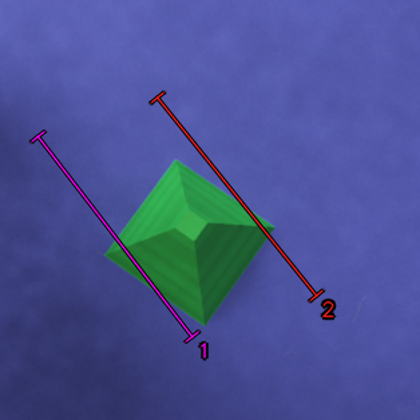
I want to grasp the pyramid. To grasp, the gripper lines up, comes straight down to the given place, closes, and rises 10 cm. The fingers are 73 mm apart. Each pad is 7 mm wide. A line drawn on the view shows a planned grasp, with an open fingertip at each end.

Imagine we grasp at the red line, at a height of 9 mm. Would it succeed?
No
